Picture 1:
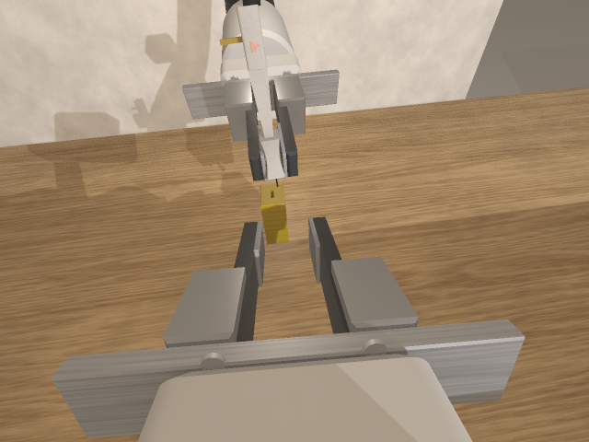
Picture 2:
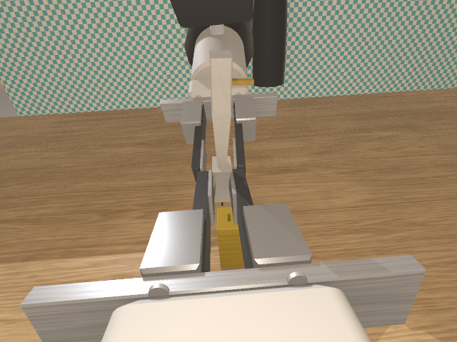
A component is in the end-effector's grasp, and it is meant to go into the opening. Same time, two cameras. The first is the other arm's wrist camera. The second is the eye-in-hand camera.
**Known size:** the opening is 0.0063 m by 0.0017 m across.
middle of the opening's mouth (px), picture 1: [272, 194]
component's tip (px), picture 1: [277, 184]
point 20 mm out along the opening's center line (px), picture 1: [268, 164]
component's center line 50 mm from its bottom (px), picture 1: [260, 86]
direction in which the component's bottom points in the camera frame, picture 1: [0.11, 0.78, 0.62]
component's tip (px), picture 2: [222, 202]
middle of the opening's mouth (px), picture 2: [229, 217]
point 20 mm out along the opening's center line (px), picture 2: [227, 189]
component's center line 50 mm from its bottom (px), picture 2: [221, 123]
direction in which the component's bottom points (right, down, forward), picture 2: [-0.01, 0.77, 0.63]
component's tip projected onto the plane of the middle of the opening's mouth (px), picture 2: [223, 214]
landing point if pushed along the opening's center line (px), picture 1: [278, 196]

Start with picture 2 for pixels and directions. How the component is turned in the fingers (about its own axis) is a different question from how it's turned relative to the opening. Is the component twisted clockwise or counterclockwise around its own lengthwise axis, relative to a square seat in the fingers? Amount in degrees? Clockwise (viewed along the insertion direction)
Hard to tell from this view: probably between 17° clockwise and 19° counterclockwise. A closer look or another angle would help.

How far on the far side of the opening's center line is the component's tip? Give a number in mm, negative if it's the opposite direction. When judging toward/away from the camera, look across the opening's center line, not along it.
2.9

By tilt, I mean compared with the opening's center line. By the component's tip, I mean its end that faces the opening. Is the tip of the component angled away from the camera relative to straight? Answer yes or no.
yes

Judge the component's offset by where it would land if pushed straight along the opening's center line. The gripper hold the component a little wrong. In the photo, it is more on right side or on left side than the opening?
Left side

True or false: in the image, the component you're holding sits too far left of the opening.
True

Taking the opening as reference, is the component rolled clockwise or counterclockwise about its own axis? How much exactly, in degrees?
Unclear from this view: somewhere between 9° clockwise and 27° counterclockwise. I'd look again from closer, or from another side.

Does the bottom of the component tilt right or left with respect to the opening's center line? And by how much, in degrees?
left, 3°
